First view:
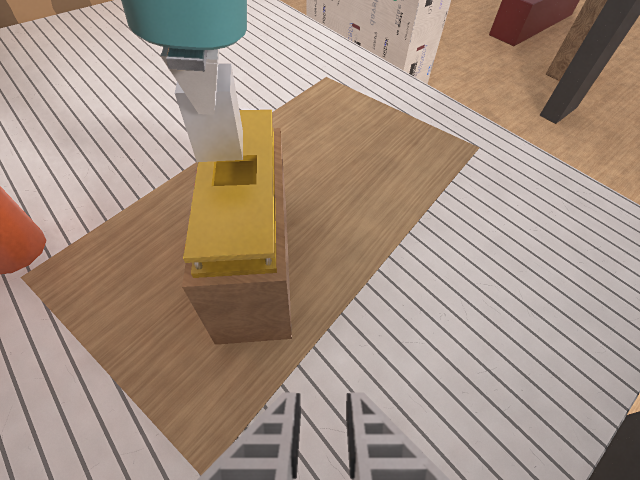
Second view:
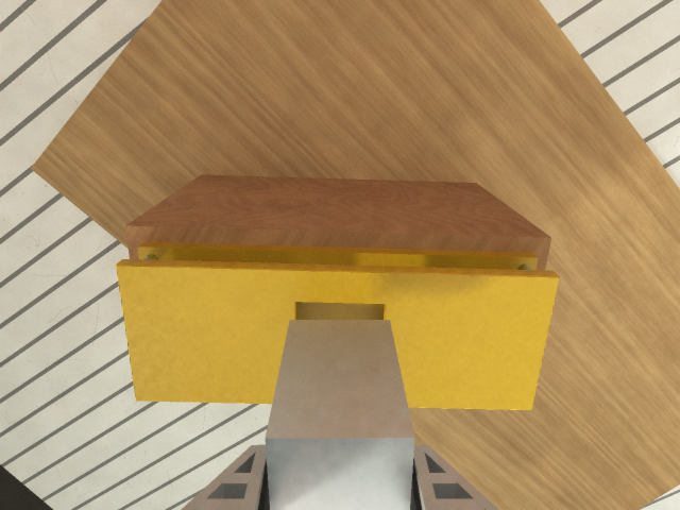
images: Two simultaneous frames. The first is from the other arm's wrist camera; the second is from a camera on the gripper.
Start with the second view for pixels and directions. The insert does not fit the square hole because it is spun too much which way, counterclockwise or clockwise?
counterclockwise

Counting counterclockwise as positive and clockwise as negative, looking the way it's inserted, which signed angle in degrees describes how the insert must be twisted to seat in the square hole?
-2°

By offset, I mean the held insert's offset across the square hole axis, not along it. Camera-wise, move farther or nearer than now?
Farther

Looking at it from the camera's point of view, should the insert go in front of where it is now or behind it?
behind
